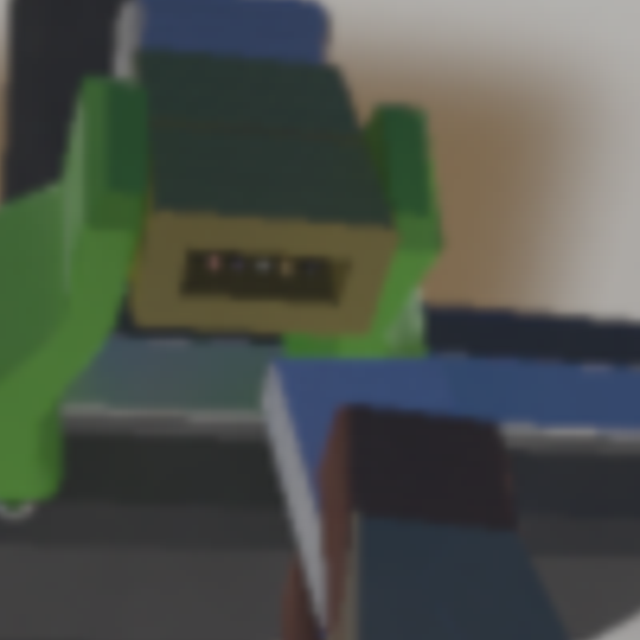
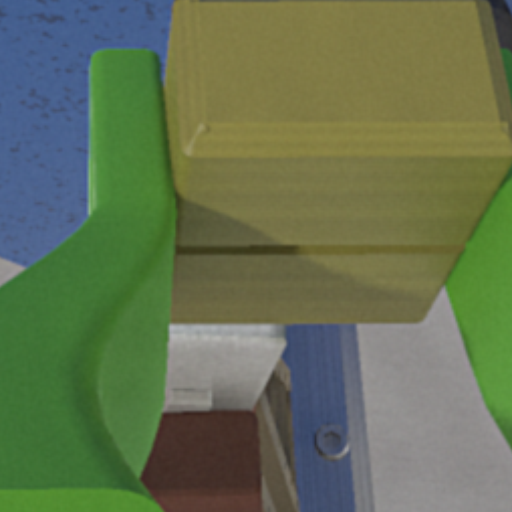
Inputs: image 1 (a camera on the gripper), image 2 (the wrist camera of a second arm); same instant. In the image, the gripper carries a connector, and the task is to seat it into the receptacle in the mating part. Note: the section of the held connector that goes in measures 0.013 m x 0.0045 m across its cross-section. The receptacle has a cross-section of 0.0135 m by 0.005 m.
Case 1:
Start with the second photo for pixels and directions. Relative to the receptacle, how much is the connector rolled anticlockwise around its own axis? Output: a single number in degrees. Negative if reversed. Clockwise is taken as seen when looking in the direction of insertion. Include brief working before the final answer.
Across its leading end, its midline runs from (129, 309) to (285, 315)
Matched to the receptacle, that would run from (129, 311) to (285, 313)
So it's rolled about 1° anticlockwise
Answer: 1
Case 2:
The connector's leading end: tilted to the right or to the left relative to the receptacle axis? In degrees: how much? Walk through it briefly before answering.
Leading end at (207, 312)
20 mm back along its center line: (179, 390)
If it were straight, that would be at (189, 395)
The difference has a component of 10.7 px to the left
At about 10.63 px/mm, that's 10.7 / 10.63 = 1.0 mm
Its back end leans asin(1.0 / 20) = 3° that way, so its leading end points to the right
Answer: 3° right
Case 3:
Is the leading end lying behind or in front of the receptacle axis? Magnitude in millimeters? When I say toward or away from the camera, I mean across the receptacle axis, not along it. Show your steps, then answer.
Leading end at (207, 312), receptacle at (285, 252)
Gap along the axis ≈ 11.3 mm
Pushed straight in, it lands at (220, 253)
Its miss has a component of 19.5 px toward the viewer
Scale that way ≈ 11.95 px/mm
Offset = 19.5 / 11.95 = 1.6 mm
Answer: 1.6 mm in front
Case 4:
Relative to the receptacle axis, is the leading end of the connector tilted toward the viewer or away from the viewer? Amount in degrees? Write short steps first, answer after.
Leading end at (207, 312)
20 mm back along its center line: (179, 390)
If it were straight, that would be at (189, 395)
The difference has a component of 1.8 px away from the viewer
At about 10.19 px/mm, that's 1.8 / 10.19 = 0.2 mm
Its back end leans asin(0.2 / 20) = 1° that way, so its leading end points toward the viewer
Answer: 1° toward
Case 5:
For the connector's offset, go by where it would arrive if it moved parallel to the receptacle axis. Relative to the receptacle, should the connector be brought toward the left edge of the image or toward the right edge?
It should be brought toward the right edge.
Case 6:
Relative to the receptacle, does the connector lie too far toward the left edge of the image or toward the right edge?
It lies too far toward the left edge.
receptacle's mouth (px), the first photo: (265, 277)
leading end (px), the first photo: (349, 377)
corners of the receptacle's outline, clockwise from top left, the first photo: (187, 247), (352, 259), (339, 305), (178, 296)
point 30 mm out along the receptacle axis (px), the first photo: (327, 567)
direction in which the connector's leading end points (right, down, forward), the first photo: [-0.17, -0.72, 0.67]
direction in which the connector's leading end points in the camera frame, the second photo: [0.06, -0.54, -0.84]
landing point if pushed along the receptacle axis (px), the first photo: (324, 282)
